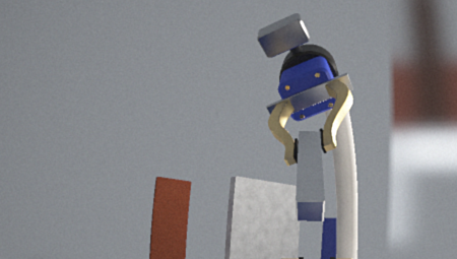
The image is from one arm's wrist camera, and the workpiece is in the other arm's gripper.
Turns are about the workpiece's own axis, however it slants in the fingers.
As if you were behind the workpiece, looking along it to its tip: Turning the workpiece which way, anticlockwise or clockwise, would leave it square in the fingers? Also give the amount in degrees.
24.8° clockwise
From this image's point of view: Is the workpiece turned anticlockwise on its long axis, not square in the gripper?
no
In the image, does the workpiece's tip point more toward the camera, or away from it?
toward
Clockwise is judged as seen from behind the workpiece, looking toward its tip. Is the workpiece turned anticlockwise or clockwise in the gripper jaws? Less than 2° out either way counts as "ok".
anticlockwise
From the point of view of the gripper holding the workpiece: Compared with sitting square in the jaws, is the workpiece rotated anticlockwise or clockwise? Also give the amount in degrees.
24.8° anticlockwise
